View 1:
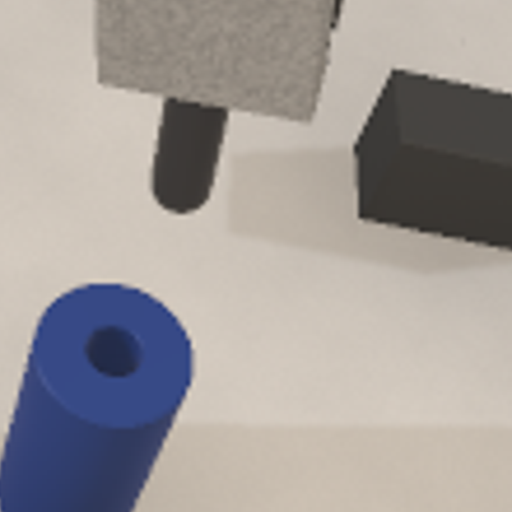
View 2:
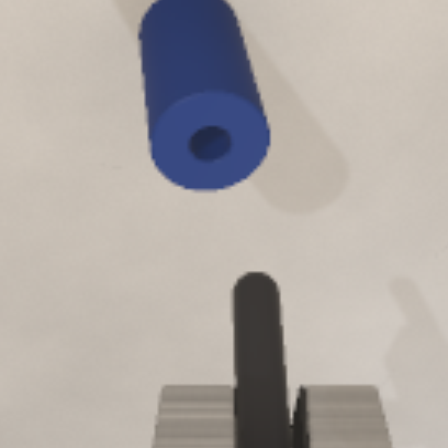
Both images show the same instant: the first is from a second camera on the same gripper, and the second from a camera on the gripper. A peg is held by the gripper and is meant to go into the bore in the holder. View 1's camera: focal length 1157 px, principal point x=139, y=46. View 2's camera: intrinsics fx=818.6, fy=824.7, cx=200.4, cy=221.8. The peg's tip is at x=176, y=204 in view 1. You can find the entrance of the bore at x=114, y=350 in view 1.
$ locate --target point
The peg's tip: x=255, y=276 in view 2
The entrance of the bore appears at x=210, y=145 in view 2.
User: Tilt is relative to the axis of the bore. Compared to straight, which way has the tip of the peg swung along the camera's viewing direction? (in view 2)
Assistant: Toward the camera

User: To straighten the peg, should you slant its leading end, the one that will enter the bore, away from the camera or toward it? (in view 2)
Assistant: away

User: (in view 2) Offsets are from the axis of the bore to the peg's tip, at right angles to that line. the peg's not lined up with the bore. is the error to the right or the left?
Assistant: to the right

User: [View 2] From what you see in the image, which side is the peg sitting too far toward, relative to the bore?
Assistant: The right

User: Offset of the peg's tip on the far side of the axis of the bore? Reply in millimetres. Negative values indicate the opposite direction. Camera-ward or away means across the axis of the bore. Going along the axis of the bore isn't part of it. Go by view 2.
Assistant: -1

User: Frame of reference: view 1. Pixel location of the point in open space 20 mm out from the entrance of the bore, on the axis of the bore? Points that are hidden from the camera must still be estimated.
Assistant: x=149, y=253

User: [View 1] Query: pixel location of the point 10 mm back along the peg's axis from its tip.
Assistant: x=191, y=130

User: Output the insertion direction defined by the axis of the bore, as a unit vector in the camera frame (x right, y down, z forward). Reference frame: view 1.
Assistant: [-0.21, 0.71, 0.67]

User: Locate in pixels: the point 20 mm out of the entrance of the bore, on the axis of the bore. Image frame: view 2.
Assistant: x=225, y=224

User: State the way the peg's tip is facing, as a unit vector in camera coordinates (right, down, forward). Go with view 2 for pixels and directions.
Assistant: [0.00, -0.74, 0.67]

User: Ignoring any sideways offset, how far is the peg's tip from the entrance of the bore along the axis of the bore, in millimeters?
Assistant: 32 mm

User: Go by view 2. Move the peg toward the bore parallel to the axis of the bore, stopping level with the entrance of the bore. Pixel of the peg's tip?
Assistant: x=225, y=139

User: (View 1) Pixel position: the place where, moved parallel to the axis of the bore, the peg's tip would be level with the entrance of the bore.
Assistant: x=116, y=369
